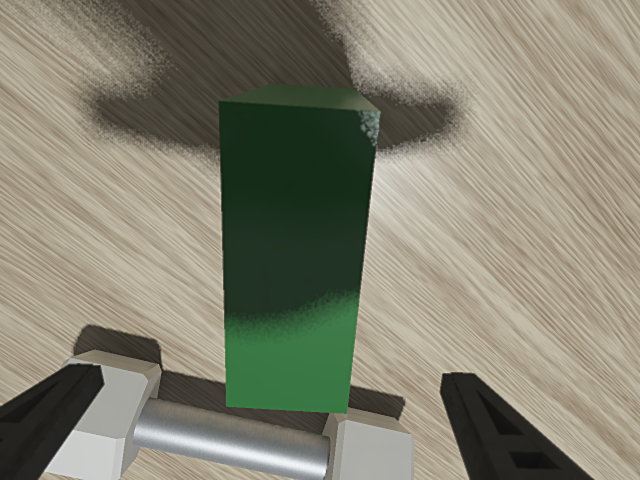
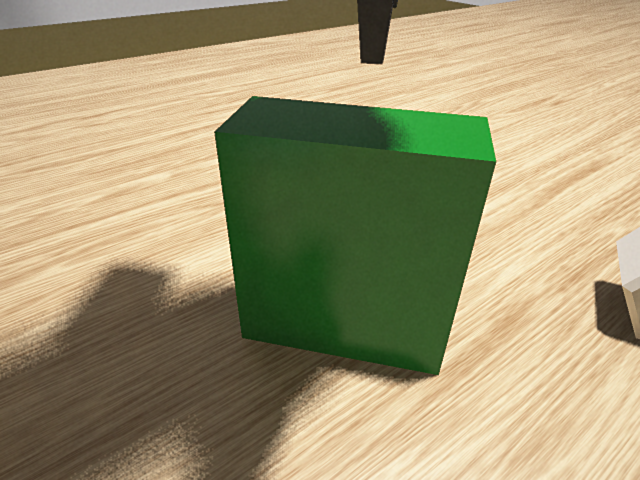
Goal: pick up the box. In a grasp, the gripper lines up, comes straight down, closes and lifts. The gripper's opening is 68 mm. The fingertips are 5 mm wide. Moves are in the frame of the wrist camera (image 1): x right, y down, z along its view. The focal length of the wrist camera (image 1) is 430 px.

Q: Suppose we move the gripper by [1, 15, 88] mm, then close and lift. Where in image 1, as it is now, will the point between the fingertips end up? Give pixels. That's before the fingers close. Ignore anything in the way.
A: [298, 344]

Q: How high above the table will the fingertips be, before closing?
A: 54 mm

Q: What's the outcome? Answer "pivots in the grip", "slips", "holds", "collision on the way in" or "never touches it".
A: never touches it

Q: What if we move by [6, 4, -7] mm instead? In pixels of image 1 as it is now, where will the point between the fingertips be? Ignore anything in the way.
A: [299, 412]
